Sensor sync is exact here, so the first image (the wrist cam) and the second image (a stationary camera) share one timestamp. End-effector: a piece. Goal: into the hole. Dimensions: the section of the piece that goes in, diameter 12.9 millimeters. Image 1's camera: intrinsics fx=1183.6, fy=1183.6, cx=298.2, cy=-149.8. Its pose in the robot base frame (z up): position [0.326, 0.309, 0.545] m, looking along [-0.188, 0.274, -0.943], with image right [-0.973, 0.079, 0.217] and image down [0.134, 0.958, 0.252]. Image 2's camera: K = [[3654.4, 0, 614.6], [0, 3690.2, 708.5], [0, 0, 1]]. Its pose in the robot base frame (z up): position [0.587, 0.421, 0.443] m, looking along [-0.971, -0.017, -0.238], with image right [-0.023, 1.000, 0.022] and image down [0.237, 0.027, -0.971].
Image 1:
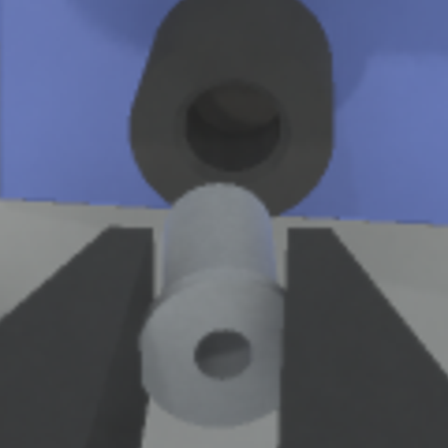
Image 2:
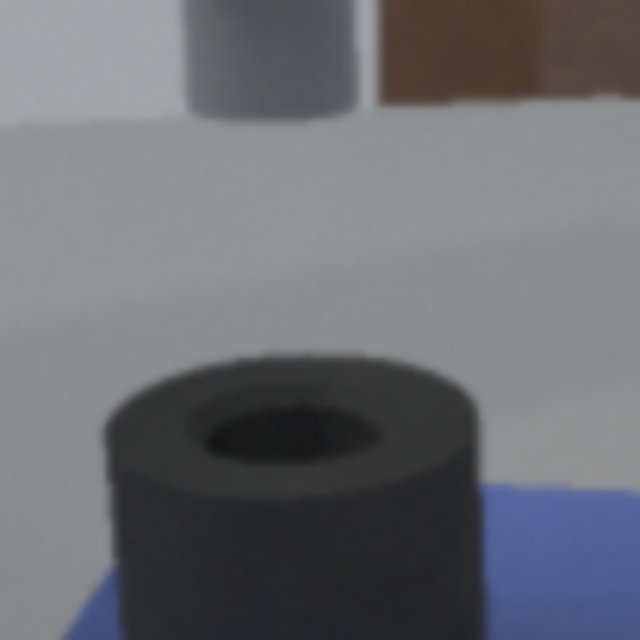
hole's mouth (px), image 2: (292,422)
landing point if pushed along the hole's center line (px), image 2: (291,422)
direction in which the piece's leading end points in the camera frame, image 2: [0.00, 0.93, 0.36]
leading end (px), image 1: (217,232)
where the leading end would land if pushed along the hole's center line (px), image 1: (231,132)
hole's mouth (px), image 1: (231,132)
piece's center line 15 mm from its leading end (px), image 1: (221,310)
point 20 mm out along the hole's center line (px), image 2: (277,170)
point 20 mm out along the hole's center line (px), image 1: (220,209)
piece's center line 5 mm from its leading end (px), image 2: (270,36)
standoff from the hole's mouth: 25.0 mm
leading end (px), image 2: (272,105)
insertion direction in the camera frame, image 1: [0.01, -0.24, 0.97]
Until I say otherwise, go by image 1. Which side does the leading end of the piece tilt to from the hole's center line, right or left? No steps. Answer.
left
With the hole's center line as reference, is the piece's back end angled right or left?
right
